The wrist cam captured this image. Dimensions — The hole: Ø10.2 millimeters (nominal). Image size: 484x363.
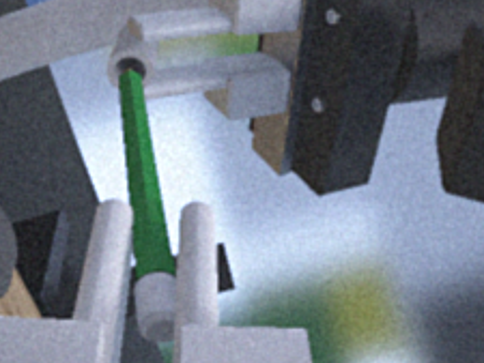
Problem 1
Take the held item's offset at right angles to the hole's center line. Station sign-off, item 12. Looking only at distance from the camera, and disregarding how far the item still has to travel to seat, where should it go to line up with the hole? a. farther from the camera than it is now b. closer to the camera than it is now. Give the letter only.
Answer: a
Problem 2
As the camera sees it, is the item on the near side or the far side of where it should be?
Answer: the near side
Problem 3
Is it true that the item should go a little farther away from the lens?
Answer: Yes
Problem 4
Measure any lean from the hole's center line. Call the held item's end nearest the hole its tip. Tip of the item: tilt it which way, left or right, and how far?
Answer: 8.4° to the right
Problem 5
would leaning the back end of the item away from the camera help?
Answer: yes
